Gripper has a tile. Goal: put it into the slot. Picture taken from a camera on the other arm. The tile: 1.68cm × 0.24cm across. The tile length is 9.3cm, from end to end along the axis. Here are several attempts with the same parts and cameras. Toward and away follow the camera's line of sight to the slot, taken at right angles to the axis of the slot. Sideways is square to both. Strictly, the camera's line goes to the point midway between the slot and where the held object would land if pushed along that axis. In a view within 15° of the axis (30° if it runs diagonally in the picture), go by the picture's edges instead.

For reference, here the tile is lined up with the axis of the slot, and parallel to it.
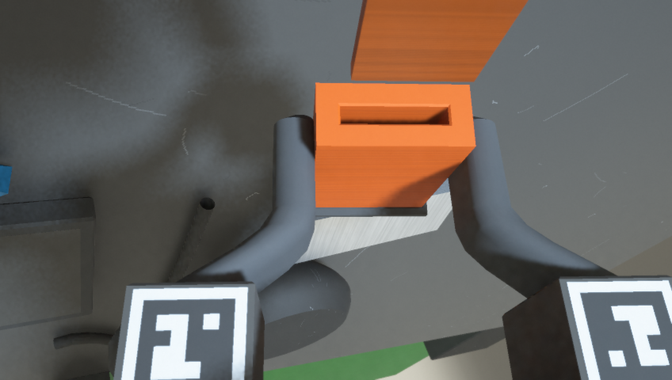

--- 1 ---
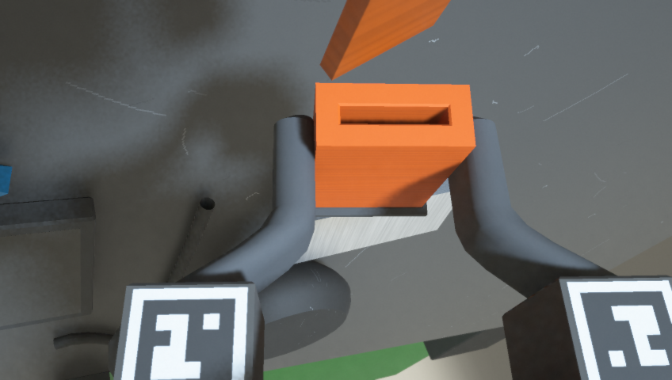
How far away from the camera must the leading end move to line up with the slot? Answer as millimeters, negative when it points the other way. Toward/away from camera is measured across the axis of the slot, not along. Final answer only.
2.0
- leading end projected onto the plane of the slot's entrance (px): (359, 114)

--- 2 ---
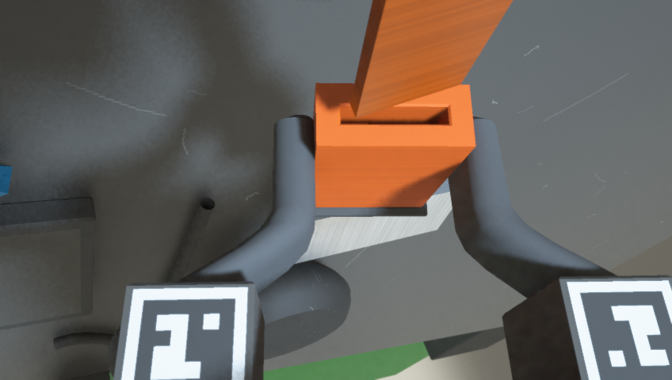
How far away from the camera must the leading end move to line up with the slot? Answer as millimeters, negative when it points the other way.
-0.2
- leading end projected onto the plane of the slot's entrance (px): (397, 114)

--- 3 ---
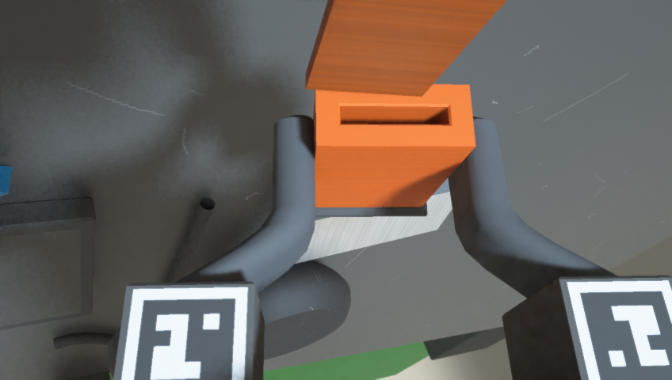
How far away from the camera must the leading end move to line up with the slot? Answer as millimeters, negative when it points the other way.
2.1
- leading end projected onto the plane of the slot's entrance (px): (357, 114)
